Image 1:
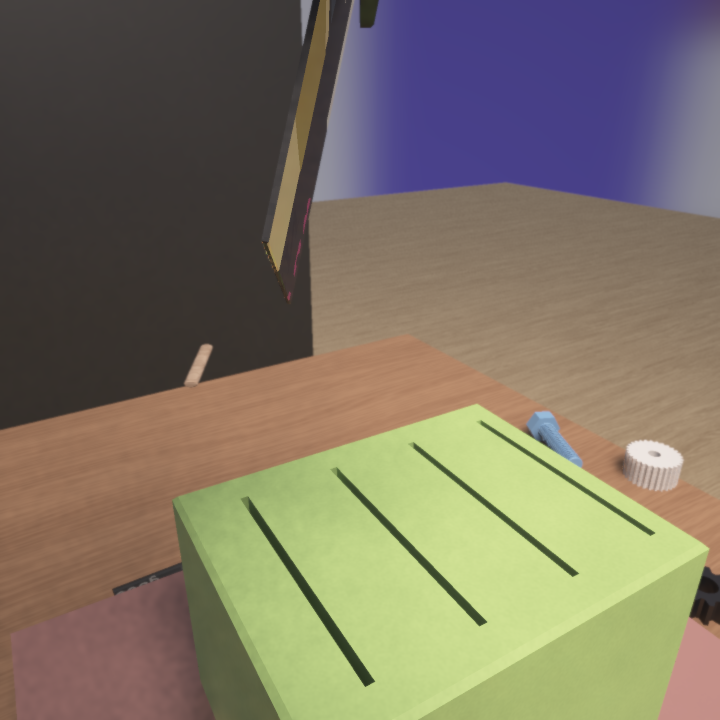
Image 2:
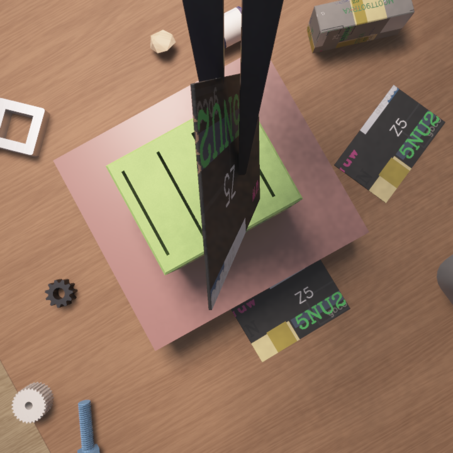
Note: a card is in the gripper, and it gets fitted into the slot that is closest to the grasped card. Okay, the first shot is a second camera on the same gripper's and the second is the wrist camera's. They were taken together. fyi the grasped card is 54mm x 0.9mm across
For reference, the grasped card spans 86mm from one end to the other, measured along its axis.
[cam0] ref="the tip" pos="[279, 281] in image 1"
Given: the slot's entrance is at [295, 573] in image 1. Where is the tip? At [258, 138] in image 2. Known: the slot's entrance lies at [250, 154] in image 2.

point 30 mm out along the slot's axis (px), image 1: [287, 438]
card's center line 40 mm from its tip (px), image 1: [329, 46]
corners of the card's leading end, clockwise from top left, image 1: [262, 244], [269, 246], [290, 303], [286, 302]
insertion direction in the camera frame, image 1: [0.00, 0.91, 0.42]
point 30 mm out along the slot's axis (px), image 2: [253, 140]
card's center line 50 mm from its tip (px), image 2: [234, 169]
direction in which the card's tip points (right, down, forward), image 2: [0.22, -0.40, 0.89]
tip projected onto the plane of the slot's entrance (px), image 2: [251, 166]
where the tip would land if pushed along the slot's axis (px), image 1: [295, 550]
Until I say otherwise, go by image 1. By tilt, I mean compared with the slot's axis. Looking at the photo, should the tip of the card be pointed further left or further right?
It should be pointed further right.
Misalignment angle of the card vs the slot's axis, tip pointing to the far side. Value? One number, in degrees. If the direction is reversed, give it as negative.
-25.5
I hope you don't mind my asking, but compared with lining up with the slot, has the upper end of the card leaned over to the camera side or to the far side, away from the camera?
Far side
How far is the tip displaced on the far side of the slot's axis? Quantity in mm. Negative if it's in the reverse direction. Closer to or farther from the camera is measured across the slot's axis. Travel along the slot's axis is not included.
6.5
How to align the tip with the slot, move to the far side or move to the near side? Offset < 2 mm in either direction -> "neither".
near side
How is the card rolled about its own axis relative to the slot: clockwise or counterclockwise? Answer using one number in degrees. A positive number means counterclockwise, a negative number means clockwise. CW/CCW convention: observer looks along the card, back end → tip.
-29.4
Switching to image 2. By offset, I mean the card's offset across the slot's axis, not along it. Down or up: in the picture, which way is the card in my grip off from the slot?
down
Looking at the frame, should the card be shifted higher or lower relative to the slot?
Higher
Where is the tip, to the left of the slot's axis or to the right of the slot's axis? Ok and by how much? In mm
right, 0.5 mm
